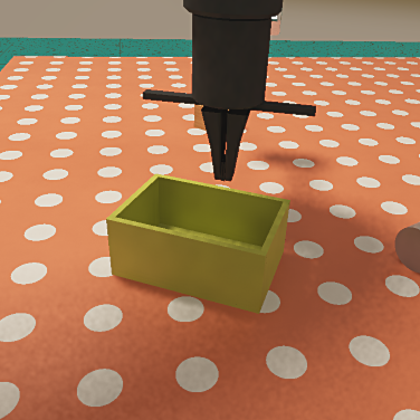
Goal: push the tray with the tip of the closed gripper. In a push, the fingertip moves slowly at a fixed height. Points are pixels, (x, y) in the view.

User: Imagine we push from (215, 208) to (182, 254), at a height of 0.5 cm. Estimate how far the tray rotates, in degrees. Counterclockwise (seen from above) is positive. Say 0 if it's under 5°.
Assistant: 22
